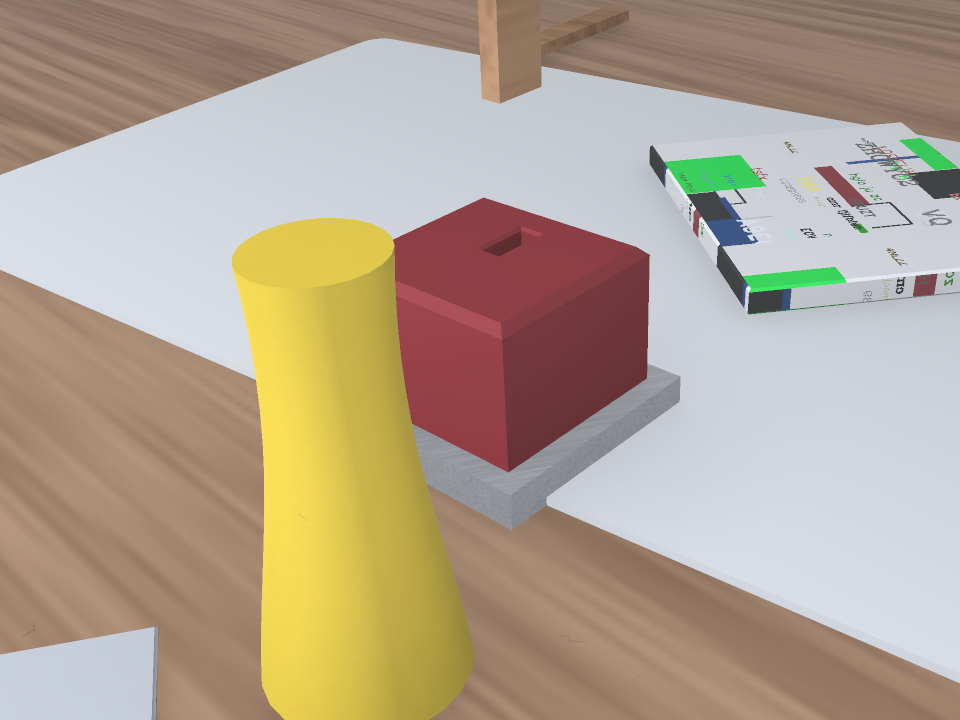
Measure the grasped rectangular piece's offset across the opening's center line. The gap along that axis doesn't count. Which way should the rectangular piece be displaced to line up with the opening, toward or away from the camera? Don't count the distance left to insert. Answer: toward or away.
away

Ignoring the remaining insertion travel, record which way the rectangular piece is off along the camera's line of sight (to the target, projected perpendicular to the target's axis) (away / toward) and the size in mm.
Toward, 1.6 mm

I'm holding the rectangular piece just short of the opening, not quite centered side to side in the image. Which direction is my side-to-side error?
Rightward.

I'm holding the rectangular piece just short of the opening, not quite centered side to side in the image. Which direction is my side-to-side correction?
Leftward.
